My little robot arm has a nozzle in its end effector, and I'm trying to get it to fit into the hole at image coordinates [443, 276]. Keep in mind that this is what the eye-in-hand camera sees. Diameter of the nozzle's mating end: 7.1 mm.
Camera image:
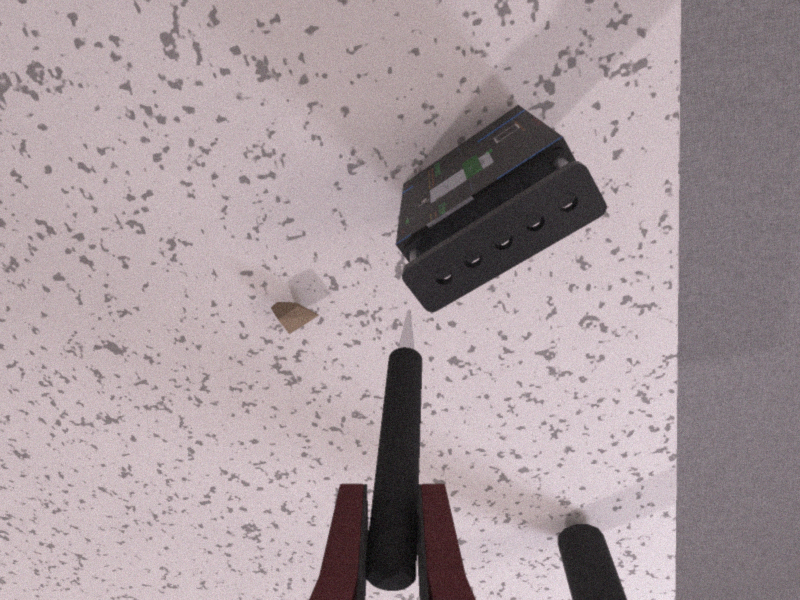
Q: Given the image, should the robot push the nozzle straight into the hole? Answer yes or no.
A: No. Swing the nozzle's rear end 6.2 degrees to the near side, pivoting on its tip. Shift the nozzle 15 mm right. Then guide it straight in.
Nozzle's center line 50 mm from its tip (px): [402, 400]
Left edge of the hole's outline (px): [433, 276]
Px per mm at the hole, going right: 2.2
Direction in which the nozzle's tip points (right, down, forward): [0.07, -0.56, 0.82]
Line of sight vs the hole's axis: 25.6 degrees
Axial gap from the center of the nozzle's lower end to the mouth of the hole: 31 mm
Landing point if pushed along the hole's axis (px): [410, 277]
